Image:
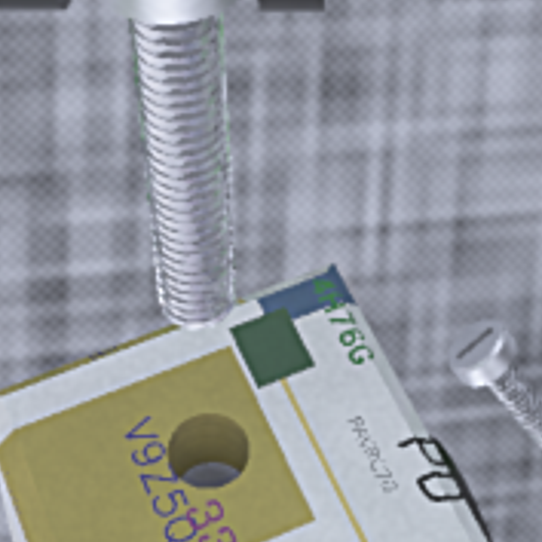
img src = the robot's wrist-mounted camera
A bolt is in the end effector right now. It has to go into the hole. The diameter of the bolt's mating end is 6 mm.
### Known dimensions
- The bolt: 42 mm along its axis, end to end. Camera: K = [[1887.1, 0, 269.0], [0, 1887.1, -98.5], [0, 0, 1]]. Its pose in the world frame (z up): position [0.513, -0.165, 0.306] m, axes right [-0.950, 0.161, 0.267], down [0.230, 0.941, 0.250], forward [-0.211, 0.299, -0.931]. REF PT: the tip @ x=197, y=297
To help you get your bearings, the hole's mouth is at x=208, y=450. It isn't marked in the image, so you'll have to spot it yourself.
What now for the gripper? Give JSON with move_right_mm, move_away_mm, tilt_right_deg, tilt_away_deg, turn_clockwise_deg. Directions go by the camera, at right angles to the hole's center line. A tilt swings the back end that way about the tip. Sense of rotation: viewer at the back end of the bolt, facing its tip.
{"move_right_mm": 0.0, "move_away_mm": 0.0, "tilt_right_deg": 0, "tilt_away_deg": 0, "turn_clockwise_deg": 0}
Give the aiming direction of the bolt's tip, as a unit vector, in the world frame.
[0.00, 0.87, -0.49]
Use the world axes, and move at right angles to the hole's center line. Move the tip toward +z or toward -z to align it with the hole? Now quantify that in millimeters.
0.0 mm
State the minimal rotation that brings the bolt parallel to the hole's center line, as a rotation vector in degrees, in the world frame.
[0, 0, 0]
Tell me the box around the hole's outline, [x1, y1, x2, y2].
[167, 413, 250, 489]
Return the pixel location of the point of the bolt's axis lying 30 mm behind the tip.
x=177, y=39
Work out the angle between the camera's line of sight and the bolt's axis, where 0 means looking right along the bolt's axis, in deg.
33 deg
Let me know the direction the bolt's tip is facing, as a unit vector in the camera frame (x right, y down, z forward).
[0.02, 0.70, 0.72]
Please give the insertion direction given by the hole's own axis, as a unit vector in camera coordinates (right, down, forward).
[0.01, 0.70, 0.71]
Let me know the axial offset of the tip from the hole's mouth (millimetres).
23.3 mm
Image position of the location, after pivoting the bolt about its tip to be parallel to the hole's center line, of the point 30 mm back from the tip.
x=179, y=36
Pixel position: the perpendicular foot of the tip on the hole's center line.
x=197, y=296
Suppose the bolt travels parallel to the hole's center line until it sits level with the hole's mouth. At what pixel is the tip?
x=208, y=451
